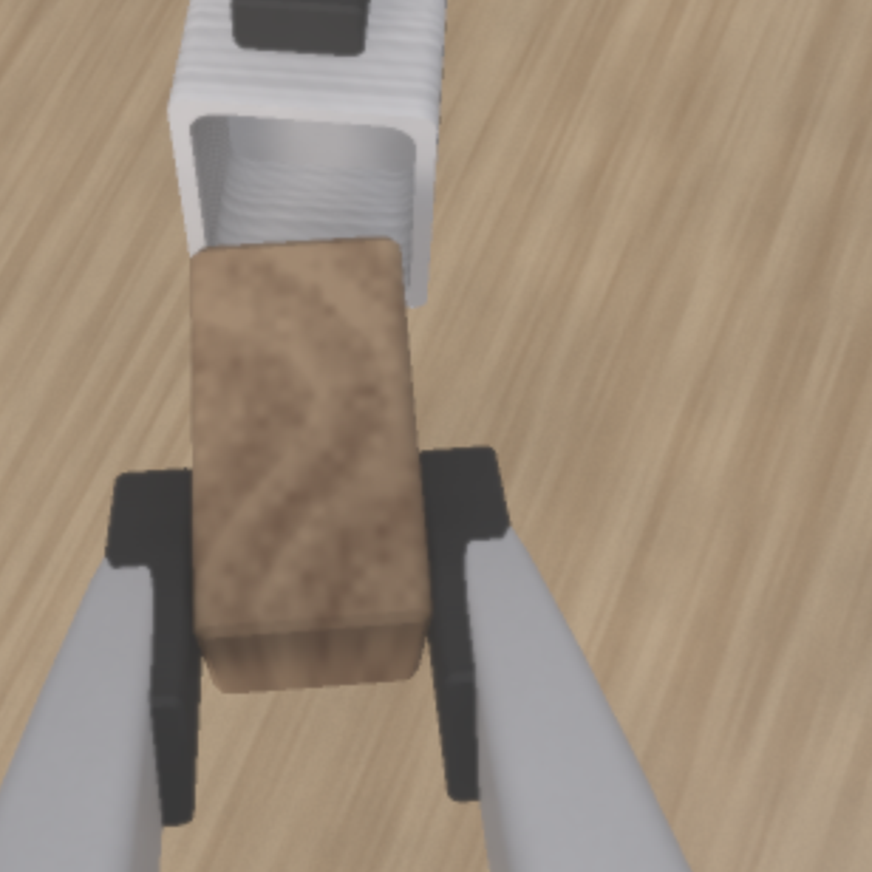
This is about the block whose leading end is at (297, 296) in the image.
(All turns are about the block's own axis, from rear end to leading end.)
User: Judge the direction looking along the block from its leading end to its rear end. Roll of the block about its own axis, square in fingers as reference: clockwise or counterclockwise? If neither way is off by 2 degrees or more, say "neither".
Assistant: neither
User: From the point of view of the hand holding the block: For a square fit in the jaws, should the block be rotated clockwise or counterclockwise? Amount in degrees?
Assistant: 1 degree counterclockwise
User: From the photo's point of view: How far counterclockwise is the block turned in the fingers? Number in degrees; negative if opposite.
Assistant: -1
